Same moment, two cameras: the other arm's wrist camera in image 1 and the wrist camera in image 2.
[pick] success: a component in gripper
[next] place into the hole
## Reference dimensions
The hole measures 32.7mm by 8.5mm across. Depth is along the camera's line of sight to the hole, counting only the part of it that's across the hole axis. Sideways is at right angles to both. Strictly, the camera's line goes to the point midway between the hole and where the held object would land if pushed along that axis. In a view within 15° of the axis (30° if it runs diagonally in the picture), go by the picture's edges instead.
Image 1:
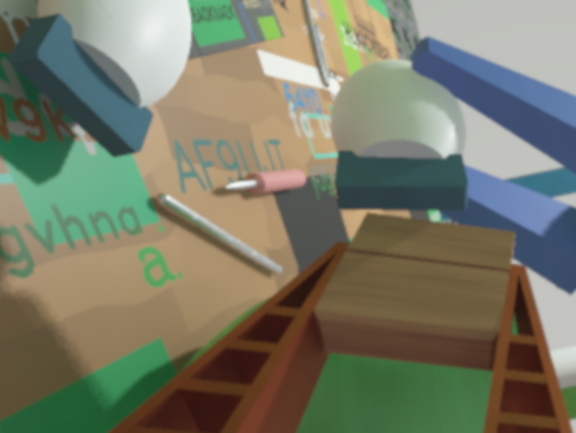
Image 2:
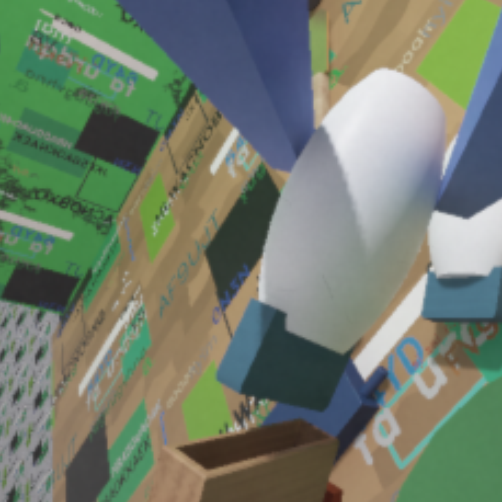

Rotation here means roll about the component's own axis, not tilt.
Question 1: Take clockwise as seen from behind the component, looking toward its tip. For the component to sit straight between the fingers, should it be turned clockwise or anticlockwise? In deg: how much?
anticlockwise, 29°

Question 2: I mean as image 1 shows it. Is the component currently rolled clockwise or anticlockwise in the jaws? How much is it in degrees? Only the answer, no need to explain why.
anticlockwise, 29°

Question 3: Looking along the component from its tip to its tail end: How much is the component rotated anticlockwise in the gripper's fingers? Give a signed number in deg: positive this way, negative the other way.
29

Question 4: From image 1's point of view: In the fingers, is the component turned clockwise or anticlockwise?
anticlockwise
